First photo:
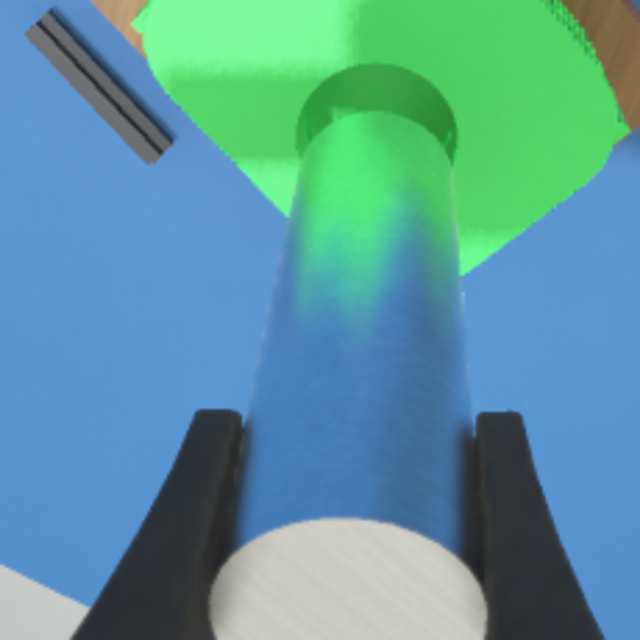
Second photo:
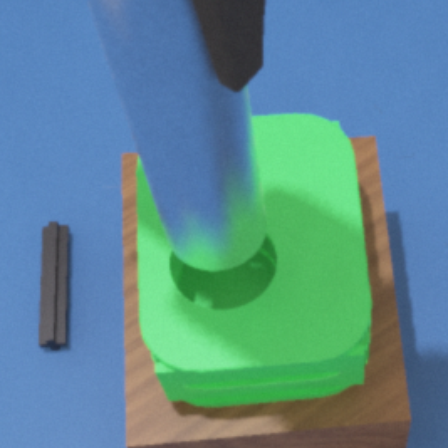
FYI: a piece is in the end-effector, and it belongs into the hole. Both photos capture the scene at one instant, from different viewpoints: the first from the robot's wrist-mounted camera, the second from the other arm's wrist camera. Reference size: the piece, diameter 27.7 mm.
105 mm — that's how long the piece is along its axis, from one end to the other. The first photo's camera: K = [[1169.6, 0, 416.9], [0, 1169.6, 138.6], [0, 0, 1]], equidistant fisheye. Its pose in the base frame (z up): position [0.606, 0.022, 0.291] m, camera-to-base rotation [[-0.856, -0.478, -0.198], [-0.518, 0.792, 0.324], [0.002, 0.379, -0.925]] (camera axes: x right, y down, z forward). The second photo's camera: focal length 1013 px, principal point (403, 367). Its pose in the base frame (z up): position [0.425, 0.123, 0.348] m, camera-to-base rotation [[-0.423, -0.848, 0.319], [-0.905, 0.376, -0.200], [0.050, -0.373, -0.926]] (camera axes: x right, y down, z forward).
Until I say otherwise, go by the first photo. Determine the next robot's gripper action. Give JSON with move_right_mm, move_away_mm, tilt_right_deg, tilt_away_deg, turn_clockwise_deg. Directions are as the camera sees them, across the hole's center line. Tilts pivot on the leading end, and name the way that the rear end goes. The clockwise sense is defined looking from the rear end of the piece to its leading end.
{"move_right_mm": -0.4, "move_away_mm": 0.2, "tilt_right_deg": 0, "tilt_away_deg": 0, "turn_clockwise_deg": 0}
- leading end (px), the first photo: (375, 184)
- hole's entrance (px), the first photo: (376, 140)
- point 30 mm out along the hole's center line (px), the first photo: (371, 207)
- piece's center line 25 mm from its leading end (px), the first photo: (371, 250)
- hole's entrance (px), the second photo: (223, 261)
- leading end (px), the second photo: (216, 225)
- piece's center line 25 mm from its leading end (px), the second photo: (204, 175)
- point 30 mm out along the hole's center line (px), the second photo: (210, 208)
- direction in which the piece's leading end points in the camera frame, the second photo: [-0.05, 0.37, 0.93]
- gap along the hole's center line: 21.0 mm
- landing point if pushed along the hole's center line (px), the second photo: (224, 261)
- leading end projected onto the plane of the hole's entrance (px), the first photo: (378, 139)
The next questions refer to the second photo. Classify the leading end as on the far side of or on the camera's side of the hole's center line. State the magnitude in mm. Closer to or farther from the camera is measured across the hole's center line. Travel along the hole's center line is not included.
0.2 mm to the camera's side
